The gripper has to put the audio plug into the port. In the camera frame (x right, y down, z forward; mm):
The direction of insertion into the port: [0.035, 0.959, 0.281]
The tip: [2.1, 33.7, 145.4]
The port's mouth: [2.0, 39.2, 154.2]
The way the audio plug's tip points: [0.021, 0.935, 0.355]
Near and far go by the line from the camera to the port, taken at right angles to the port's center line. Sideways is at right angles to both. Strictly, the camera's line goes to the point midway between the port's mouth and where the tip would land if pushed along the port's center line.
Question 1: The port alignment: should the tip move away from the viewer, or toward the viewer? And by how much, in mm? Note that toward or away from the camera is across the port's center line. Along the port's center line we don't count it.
Away, 6.9 mm
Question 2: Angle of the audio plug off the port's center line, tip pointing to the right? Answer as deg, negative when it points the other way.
-1
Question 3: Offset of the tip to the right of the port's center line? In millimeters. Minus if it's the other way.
0.4
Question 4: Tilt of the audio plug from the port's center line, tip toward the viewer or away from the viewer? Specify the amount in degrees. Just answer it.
Away, 4°
